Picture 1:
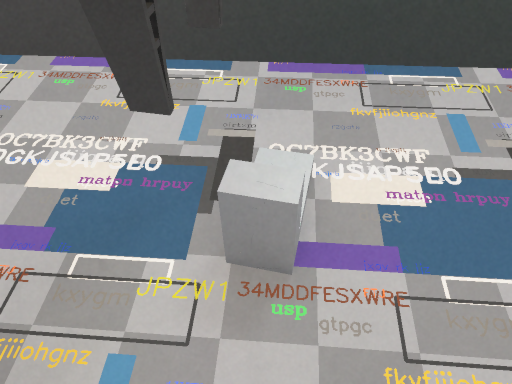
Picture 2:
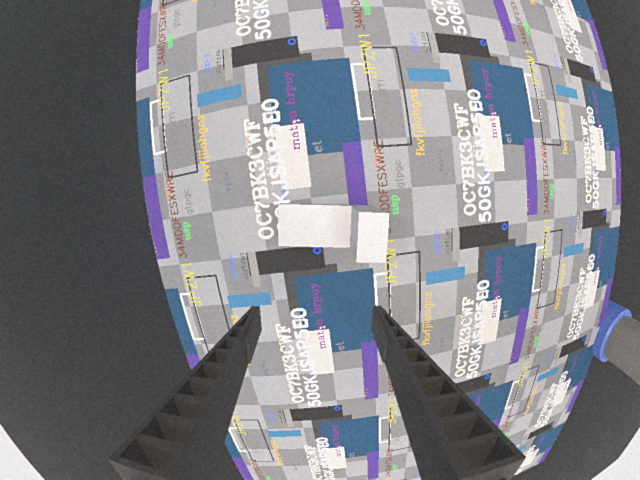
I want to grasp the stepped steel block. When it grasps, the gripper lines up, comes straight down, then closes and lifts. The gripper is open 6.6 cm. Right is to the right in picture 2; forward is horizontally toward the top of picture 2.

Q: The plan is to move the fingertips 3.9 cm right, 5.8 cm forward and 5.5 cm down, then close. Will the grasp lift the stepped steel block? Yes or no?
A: Yes
